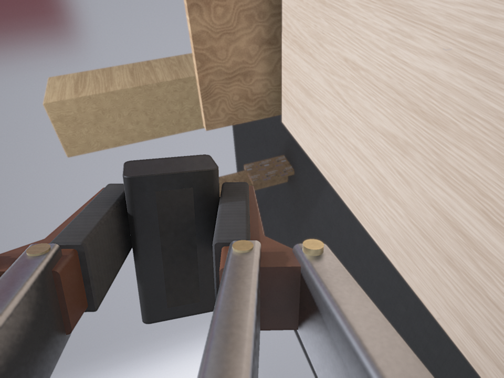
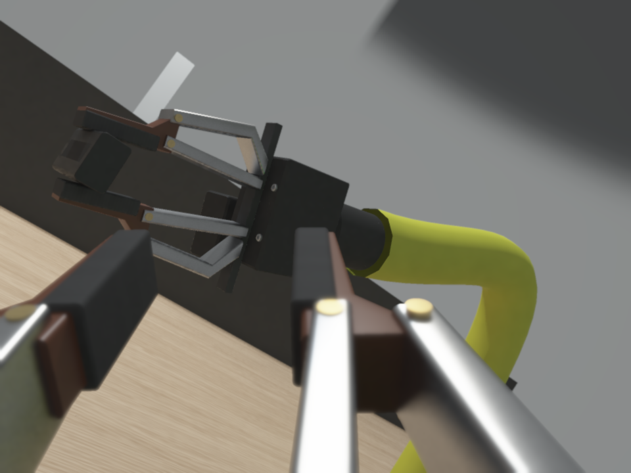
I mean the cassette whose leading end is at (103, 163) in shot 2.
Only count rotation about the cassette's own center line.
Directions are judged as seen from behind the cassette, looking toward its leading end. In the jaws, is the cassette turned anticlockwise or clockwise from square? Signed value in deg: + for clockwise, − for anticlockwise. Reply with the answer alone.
-15
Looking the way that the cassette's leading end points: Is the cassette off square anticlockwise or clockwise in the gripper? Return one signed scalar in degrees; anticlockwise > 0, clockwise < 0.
15
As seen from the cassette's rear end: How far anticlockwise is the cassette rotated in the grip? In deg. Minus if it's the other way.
15
